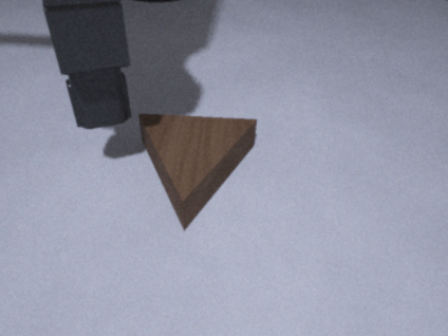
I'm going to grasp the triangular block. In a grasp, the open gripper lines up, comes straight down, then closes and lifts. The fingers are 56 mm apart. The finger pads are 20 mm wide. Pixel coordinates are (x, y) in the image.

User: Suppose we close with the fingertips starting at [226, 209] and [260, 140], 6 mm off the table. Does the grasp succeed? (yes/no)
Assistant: no
